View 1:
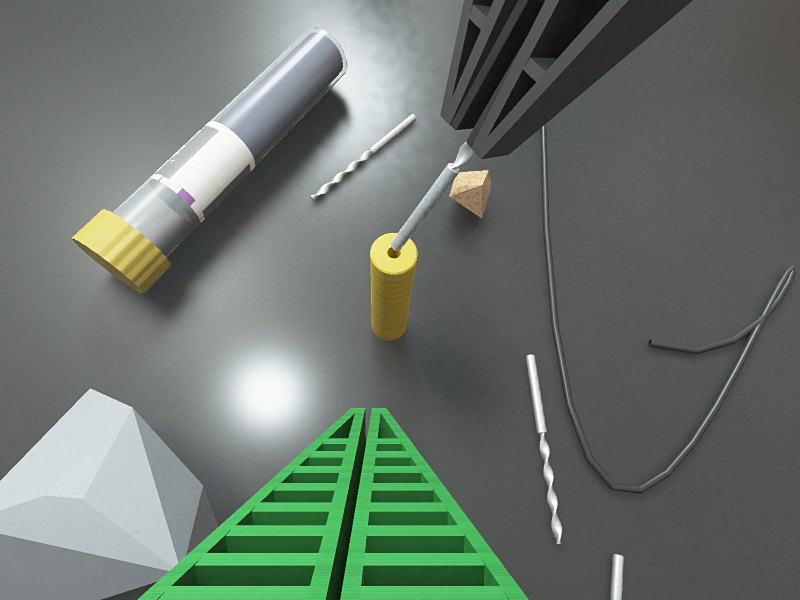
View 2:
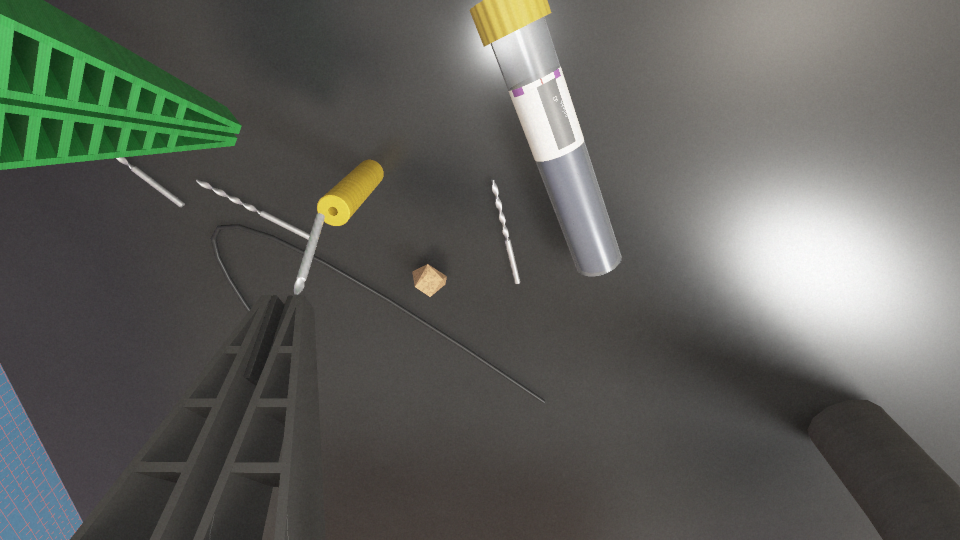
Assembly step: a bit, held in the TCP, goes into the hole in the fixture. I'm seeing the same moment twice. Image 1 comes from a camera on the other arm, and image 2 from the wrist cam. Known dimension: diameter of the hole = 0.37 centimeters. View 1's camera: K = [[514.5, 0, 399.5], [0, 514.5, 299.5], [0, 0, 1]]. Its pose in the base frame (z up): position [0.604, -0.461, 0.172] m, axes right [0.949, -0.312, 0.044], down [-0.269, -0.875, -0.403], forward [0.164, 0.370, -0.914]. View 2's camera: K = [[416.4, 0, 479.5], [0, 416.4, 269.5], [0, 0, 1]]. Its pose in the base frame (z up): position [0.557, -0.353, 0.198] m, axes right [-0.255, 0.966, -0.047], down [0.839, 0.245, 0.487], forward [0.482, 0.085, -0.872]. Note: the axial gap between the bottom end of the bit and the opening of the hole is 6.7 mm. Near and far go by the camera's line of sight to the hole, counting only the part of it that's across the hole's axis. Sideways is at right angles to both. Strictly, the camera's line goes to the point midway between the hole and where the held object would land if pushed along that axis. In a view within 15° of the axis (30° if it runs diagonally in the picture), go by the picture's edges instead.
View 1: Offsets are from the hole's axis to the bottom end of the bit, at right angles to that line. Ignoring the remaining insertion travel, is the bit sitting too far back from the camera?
No.
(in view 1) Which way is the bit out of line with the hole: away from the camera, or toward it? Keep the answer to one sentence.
It is out of line toward the camera.
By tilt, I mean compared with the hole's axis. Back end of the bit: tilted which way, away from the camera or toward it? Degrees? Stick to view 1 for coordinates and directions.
Away from the camera, 19°
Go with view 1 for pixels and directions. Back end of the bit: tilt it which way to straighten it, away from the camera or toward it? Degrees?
Toward the camera, 19°
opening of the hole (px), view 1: (394, 252)
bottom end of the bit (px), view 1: (395, 247)
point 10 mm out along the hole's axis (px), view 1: (395, 232)
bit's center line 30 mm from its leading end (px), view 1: (463, 155)
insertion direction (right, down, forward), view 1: [-0.04, 0.40, 0.91]
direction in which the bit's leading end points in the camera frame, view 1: [-0.49, 0.58, 0.65]
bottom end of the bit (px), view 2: (320, 215)
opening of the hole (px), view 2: (333, 211)
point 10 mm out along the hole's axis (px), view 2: (323, 221)
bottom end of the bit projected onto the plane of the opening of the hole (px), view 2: (327, 208)
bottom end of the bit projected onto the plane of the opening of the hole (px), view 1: (394, 259)
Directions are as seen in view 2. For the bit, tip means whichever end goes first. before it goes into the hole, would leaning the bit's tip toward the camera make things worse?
yes
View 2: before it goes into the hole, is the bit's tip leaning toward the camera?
yes
